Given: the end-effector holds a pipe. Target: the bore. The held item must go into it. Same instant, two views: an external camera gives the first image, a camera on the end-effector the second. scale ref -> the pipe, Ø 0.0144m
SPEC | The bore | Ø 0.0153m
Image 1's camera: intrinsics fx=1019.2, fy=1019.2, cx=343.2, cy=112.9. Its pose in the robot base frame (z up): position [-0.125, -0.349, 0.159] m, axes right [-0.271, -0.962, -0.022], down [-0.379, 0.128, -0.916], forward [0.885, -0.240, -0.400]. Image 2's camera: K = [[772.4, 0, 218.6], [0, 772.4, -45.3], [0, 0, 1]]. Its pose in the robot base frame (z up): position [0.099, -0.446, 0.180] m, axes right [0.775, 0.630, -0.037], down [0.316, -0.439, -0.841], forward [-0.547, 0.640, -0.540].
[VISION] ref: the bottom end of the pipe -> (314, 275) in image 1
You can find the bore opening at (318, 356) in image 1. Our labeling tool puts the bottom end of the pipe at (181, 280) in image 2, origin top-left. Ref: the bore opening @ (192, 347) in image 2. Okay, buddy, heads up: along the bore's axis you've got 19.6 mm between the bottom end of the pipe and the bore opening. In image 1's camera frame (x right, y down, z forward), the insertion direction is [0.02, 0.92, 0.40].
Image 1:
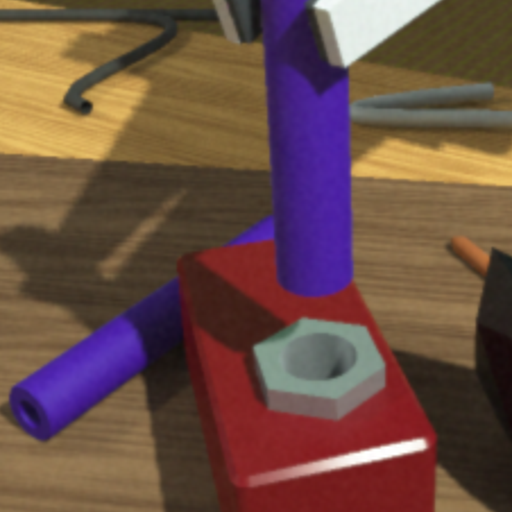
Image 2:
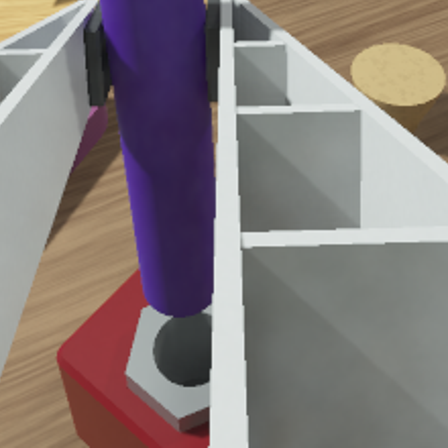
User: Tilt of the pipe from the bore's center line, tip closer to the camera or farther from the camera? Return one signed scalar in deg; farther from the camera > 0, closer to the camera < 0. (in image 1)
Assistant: 0

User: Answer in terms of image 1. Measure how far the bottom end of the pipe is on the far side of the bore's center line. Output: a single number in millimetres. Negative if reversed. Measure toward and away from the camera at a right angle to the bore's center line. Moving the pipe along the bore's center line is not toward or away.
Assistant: -1.4

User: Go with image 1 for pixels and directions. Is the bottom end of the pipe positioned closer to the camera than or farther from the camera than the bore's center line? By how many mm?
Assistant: 1.4 mm closer
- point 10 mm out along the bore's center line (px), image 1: (316, 313)
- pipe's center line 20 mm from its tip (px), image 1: (311, 180)
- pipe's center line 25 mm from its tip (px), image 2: (172, 188)
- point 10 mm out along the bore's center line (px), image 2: (189, 317)
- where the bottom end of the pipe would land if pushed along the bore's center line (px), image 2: (188, 342)
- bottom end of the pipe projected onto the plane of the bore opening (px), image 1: (318, 360)
